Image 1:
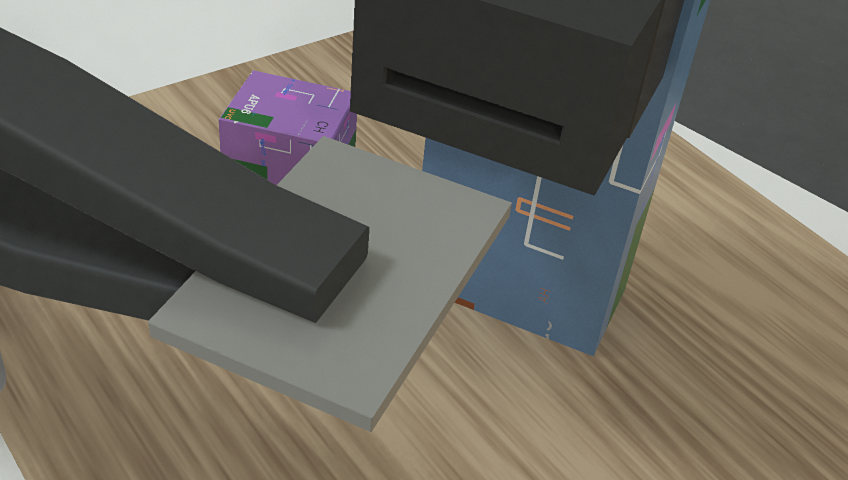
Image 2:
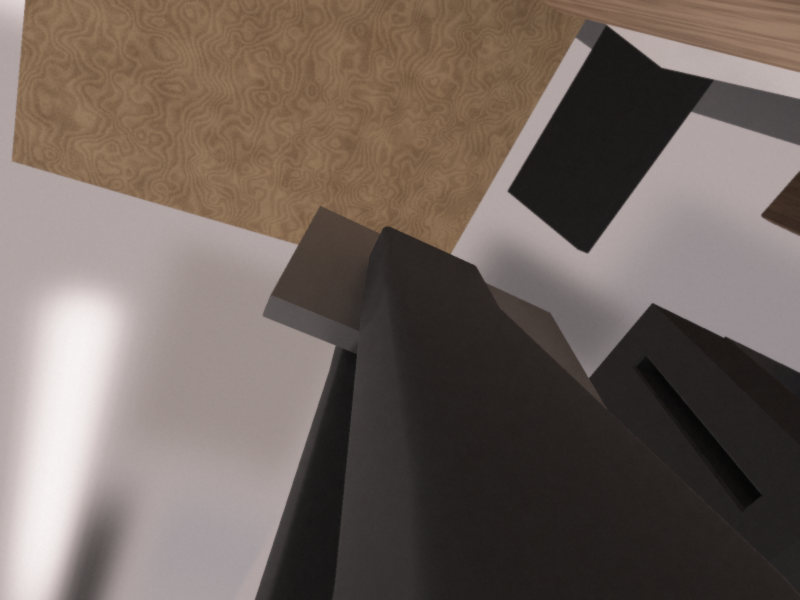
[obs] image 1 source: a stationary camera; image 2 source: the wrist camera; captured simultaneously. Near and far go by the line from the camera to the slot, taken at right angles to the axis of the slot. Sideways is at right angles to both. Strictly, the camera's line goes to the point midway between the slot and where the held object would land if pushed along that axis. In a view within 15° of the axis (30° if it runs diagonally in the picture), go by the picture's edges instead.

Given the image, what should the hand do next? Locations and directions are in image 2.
It's lined up and straight, so slide it straight in.
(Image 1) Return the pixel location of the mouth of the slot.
(470, 105)
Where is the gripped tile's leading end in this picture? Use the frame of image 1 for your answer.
(414, 175)
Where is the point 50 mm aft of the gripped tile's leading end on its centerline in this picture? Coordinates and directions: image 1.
(310, 307)
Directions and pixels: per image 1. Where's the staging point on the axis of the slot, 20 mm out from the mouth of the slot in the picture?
(439, 145)
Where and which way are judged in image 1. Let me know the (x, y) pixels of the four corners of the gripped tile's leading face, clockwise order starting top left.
(323, 135), (512, 202), (509, 216), (323, 149)
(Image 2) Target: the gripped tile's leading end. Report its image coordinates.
(575, 370)
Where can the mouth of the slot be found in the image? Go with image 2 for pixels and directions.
(684, 417)
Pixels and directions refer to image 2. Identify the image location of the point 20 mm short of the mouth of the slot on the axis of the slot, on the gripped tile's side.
(621, 390)
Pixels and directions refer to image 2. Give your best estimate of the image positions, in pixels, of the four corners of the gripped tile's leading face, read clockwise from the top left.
(550, 313), (626, 441), (612, 456), (542, 324)
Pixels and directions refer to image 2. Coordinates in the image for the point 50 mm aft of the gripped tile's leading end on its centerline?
(387, 288)
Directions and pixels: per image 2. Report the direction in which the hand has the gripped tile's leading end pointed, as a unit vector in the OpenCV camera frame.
[0.90, 0.39, 0.21]
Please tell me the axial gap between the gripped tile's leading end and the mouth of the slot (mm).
34 mm
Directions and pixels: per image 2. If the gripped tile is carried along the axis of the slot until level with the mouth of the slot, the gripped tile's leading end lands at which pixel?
(684, 417)
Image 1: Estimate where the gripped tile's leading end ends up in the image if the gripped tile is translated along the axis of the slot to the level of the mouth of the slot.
(470, 105)
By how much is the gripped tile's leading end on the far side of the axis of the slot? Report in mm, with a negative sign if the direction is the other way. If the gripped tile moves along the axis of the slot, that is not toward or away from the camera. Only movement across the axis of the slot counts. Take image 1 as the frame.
0
